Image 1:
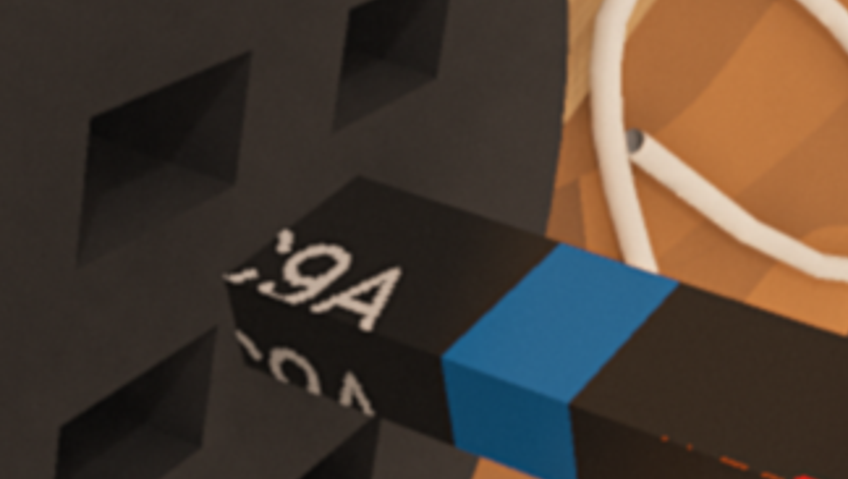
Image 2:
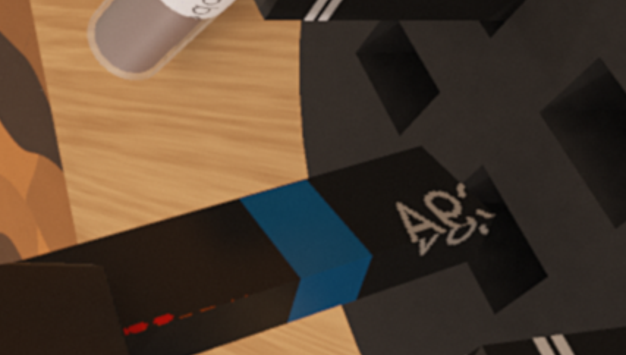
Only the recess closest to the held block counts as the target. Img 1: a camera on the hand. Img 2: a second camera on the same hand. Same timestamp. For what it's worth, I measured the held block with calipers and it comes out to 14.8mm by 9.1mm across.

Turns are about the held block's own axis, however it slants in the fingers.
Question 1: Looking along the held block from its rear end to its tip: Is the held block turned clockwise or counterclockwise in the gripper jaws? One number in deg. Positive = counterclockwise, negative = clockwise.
-3
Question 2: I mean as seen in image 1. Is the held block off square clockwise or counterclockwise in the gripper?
Clockwise
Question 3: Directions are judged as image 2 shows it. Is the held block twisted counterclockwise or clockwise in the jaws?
Clockwise
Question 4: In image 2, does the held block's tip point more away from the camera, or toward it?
Away
